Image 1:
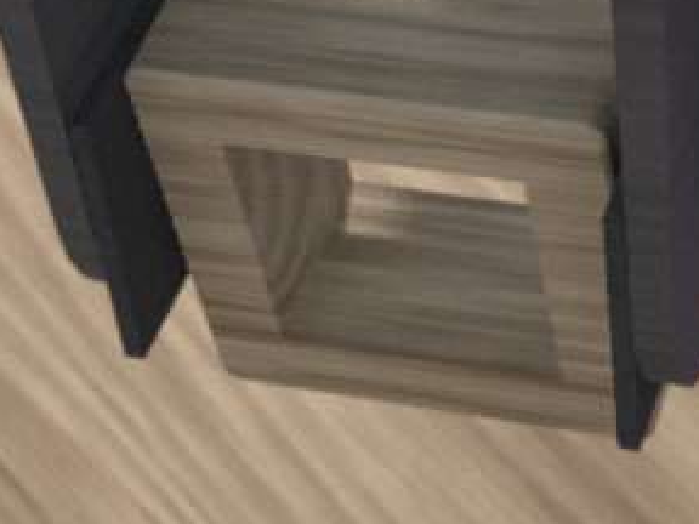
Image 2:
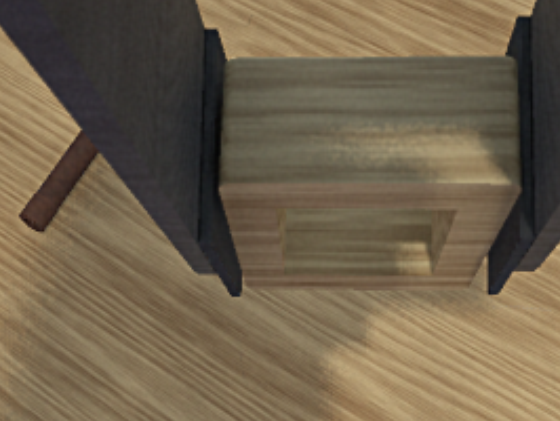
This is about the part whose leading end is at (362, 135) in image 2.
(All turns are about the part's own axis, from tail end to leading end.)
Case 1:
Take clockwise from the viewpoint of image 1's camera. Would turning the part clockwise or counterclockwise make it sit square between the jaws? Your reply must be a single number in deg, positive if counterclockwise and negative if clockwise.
-3
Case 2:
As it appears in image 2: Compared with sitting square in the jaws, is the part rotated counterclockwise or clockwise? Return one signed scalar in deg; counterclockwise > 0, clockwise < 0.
-3
